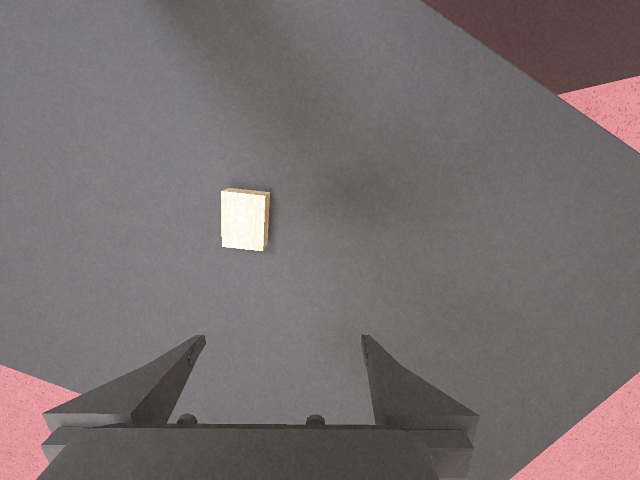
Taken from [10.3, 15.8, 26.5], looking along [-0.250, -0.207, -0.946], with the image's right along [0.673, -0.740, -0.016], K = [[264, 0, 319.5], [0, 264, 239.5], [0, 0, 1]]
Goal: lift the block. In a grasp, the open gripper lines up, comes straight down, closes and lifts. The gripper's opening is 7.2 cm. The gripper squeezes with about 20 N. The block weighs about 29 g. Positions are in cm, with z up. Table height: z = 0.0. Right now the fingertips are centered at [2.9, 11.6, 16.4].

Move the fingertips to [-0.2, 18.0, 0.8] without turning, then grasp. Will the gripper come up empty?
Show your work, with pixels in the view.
Open fingertips: [200, 215] and [272, 215]
Their height above the table: 0.8 cm
Way in: clear.
The fingers overlap it by 1.4 cm from their tips.
Width at the pads: 4.0 cm
Once gripped, the pads press on it head-on.
Weight: about 29 g
Center of mass: [246, 219], 0.3 cm horizontally from the middle of where it's gripped
The pads can hold that.
Answer: No
